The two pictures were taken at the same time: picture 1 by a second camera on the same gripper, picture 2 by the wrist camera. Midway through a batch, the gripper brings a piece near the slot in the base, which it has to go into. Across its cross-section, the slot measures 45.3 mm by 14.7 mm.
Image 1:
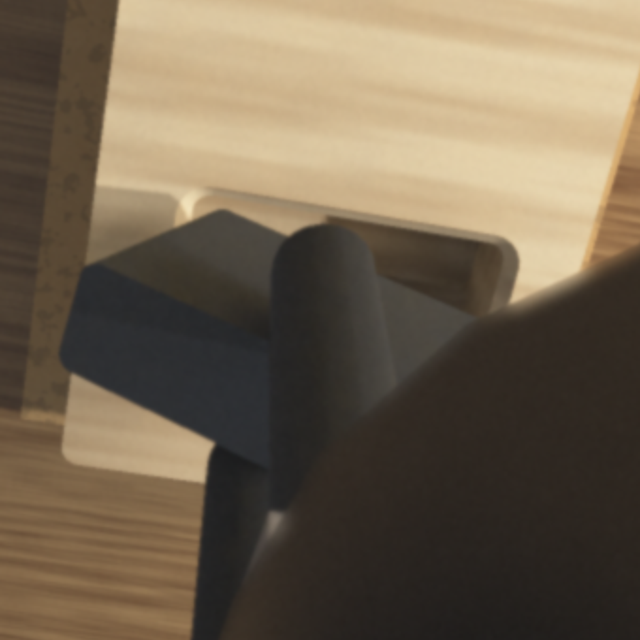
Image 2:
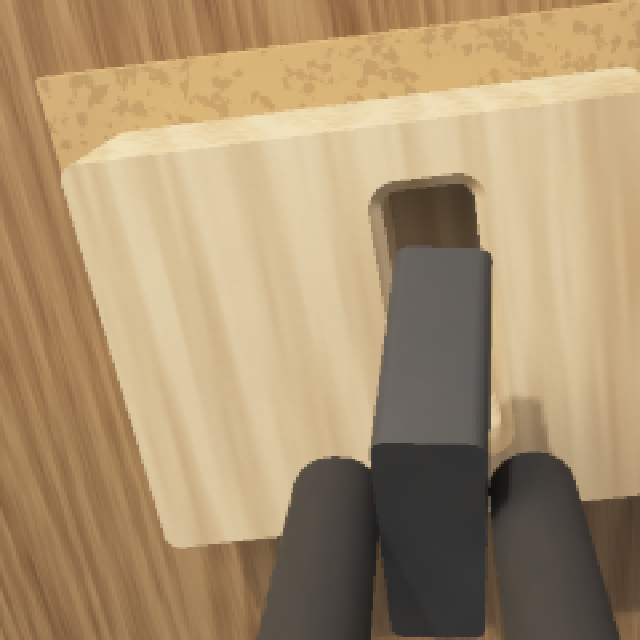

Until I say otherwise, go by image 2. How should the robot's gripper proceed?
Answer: Tilt the piece's tail end 3° to the right and 23° toward the viewer, pivoting on its leading end. Turn it 7° anticlockwise, as seen from its tail end. Then slide it straight in.
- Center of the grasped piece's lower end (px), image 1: (344, 312)
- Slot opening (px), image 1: (343, 271)
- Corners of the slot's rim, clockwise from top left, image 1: (193, 197), (510, 250), (485, 341), (178, 292)
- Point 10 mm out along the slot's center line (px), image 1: (347, 301)
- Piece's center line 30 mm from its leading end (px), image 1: (260, 383)
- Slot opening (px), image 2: (444, 326)
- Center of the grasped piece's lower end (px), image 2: (446, 360)
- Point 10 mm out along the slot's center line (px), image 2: (445, 350)
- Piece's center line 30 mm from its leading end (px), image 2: (435, 526)
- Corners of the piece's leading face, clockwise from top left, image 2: (393, 246), (492, 248), (489, 453), (409, 451)
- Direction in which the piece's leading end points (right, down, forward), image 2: [0.04, -0.73, 0.69]
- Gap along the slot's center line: 13.2 mm
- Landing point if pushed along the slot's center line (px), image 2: (446, 328)
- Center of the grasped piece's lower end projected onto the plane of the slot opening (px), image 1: (340, 272)
